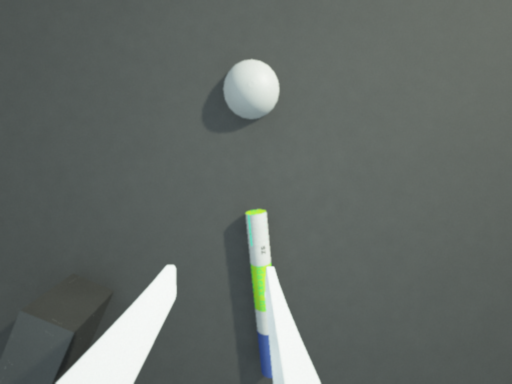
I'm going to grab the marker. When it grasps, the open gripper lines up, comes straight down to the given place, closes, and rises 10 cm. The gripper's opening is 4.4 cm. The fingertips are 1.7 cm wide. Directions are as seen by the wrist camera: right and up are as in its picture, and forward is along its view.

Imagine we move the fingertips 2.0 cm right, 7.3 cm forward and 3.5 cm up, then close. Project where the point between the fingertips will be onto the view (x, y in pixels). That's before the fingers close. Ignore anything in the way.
(259, 203)

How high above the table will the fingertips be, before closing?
1.0 cm

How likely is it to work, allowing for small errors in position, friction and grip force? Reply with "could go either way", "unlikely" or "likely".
could go either way

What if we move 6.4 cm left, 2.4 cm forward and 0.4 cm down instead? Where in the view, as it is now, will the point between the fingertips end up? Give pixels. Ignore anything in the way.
(116, 274)

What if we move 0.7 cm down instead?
(220, 294)
